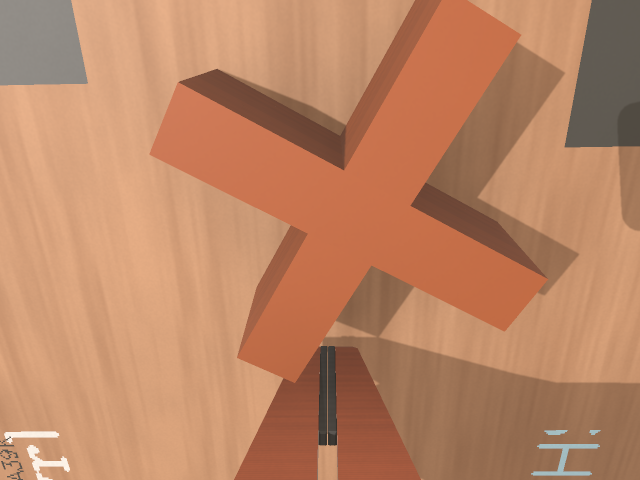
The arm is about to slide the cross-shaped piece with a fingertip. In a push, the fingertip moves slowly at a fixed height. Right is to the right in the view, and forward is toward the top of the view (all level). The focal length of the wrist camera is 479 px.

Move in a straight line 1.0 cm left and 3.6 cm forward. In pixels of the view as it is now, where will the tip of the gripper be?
(290, 234)

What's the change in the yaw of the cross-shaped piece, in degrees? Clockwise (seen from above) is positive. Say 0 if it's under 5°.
24

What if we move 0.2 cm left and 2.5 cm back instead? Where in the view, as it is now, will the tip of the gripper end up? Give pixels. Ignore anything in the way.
(321, 418)

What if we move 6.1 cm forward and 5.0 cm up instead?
(330, 206)
